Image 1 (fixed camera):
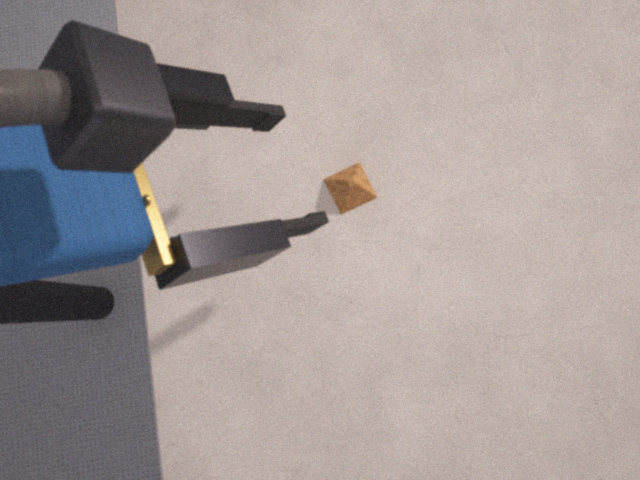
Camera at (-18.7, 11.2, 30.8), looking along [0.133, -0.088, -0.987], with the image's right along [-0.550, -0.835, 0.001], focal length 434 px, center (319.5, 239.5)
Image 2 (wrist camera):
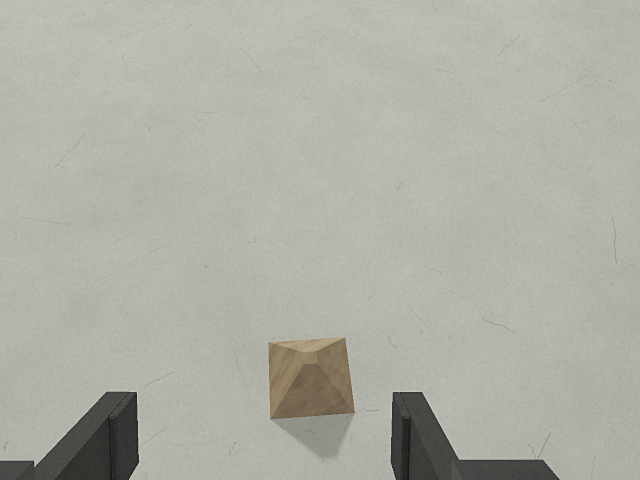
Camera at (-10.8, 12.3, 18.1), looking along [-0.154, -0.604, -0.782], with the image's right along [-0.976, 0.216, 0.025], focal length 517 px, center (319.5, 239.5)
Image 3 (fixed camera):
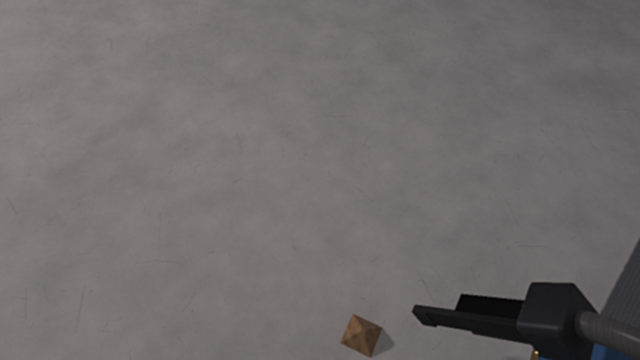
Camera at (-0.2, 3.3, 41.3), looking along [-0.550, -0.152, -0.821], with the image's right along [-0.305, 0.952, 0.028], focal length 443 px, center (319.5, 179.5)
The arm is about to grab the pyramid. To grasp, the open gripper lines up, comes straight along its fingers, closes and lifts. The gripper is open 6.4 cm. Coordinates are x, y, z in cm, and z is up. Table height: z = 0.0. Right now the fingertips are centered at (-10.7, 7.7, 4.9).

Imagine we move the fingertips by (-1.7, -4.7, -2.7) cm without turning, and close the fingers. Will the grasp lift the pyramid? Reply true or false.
false
